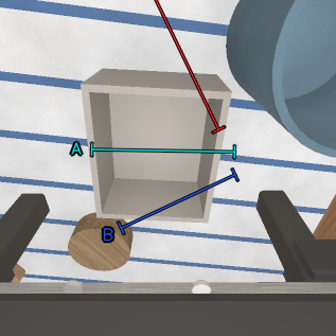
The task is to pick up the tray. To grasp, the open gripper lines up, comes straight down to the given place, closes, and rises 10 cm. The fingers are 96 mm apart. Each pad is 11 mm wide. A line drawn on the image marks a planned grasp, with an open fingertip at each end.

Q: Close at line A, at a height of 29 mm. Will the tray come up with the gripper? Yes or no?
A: Yes
